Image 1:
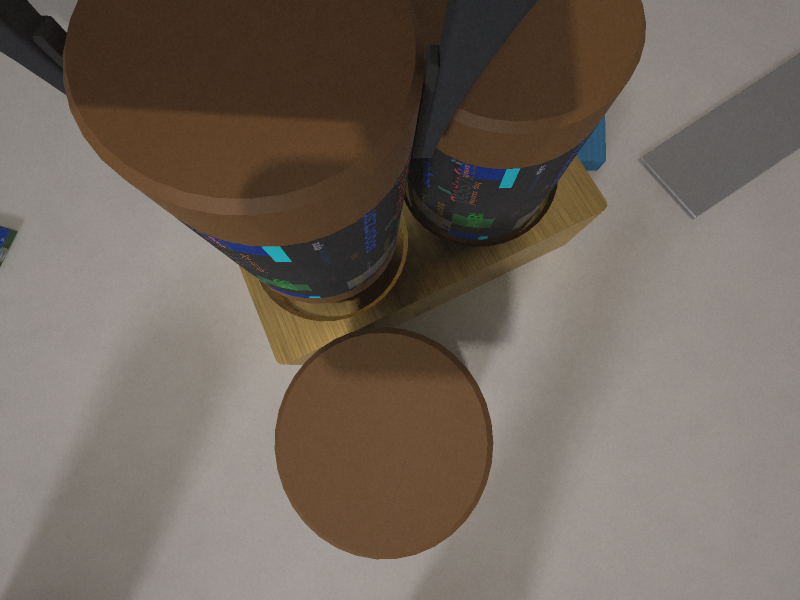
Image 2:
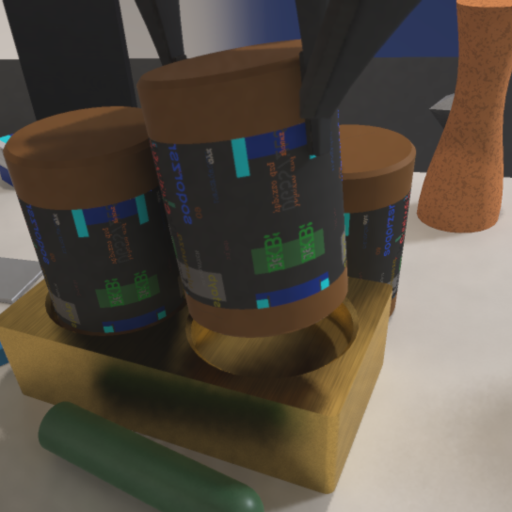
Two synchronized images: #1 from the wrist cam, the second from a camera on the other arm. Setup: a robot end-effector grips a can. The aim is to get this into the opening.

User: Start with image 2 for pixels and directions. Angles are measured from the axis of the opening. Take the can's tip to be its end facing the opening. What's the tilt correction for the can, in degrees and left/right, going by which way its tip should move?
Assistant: 5° left
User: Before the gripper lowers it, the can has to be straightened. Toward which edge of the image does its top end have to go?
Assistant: Right
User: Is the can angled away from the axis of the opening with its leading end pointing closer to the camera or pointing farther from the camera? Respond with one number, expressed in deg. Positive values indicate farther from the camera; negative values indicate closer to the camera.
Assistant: -6
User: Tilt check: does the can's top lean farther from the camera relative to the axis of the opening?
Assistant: Yes
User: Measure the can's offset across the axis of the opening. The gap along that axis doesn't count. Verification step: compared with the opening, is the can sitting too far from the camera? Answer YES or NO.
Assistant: NO
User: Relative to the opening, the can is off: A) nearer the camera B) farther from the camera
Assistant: A
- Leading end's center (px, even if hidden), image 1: (321, 229)
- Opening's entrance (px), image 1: (329, 242)
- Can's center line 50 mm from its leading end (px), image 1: (295, 162)
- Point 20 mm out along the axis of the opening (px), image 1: (315, 225)
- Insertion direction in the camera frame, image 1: [0.07, 0.19, 0.98]
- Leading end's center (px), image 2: (267, 296)
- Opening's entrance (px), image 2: (270, 320)
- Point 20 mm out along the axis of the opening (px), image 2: (269, 280)
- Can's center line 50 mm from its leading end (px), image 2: (249, 175)
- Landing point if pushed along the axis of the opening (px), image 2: (268, 321)
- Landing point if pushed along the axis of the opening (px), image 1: (329, 239)
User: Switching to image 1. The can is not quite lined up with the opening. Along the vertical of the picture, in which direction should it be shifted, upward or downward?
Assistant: Downward
